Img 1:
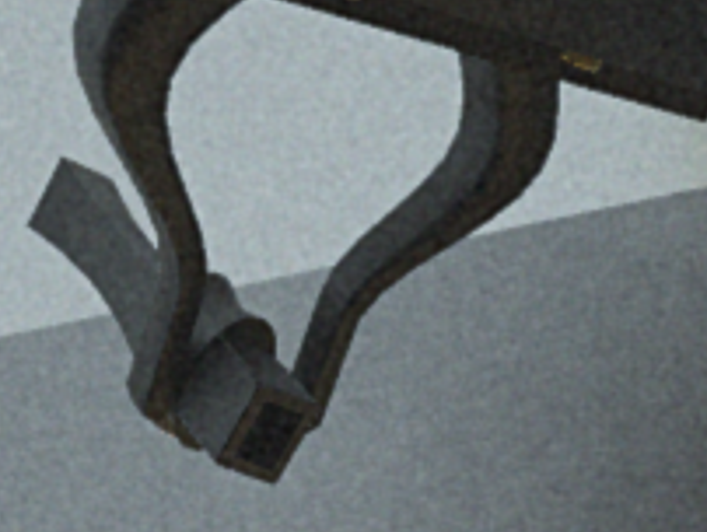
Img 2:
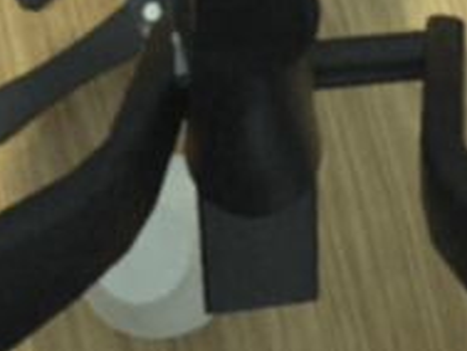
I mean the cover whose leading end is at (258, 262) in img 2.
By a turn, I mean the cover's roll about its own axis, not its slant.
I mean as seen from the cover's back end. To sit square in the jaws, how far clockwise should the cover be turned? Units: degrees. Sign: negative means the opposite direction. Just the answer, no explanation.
13
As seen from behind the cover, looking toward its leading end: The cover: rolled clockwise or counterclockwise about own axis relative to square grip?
counterclockwise
